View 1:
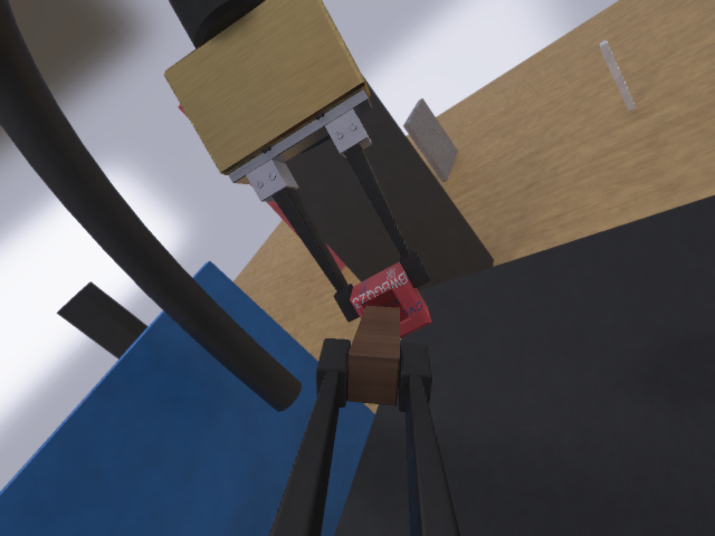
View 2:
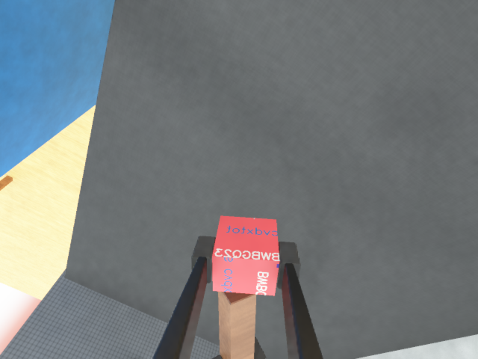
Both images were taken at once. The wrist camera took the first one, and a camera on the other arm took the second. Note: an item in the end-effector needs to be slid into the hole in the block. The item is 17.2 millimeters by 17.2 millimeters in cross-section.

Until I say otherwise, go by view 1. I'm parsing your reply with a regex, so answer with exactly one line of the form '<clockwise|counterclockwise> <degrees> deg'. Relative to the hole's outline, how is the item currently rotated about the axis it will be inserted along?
clockwise 32 deg

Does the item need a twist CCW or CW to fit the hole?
It needs a 32° twist CCW.

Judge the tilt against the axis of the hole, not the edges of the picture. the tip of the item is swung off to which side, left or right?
right

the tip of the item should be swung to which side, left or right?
left

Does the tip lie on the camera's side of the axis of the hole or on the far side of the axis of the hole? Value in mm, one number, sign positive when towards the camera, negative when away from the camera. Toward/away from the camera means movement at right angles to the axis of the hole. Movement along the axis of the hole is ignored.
-1

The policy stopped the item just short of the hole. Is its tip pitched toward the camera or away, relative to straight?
Its tip is pitched away from the camera.
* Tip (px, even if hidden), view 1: [382, 322]
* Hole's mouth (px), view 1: [385, 312]
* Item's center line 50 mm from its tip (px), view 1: [376, 356]
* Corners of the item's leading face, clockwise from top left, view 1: [367, 306], [398, 308], [396, 339], [365, 336]
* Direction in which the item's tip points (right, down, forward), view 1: [0.10, -0.13, 0.99]
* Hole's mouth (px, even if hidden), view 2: [240, 274]
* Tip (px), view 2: [236, 289]
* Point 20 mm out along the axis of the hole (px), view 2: [239, 297]
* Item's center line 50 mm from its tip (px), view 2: [236, 347]
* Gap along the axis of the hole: 13 mm
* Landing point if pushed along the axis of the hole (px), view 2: [237, 274]
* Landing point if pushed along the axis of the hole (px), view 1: [382, 313]
